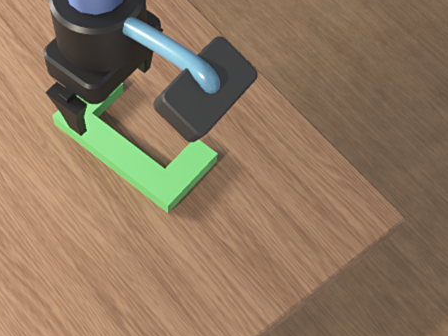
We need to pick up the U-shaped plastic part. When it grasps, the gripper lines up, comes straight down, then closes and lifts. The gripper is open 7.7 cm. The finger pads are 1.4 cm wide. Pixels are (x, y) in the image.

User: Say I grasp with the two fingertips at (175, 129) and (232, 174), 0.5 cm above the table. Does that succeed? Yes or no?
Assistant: Yes
